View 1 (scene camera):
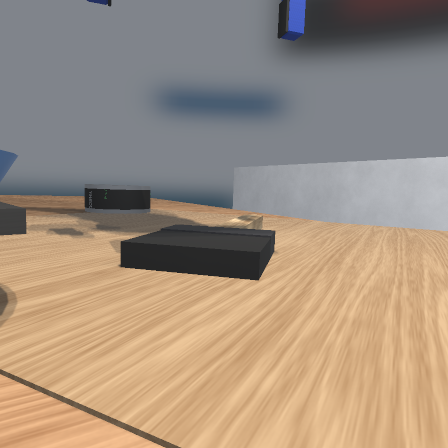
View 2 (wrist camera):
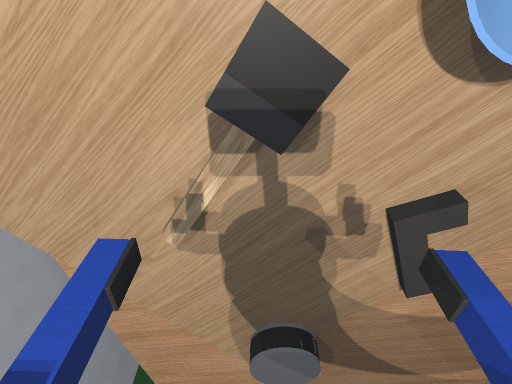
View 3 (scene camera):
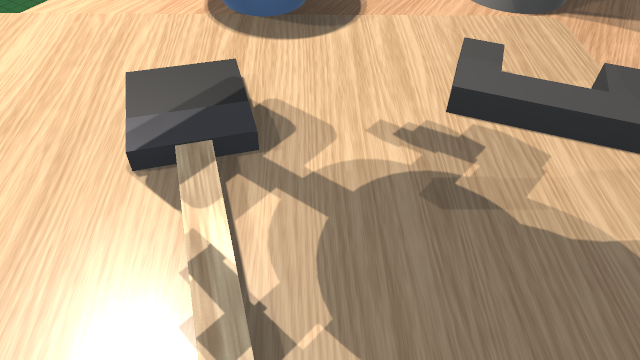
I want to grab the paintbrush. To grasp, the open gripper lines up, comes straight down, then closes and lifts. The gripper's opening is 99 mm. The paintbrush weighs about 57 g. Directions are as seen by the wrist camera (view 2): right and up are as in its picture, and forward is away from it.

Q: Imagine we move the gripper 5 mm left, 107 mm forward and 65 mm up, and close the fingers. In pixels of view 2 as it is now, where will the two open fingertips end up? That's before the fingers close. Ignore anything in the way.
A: [192, 129] and [330, 134]

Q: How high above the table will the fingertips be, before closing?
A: 7 mm

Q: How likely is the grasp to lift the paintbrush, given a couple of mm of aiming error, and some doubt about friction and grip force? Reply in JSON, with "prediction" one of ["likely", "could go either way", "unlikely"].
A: {"prediction": "likely"}
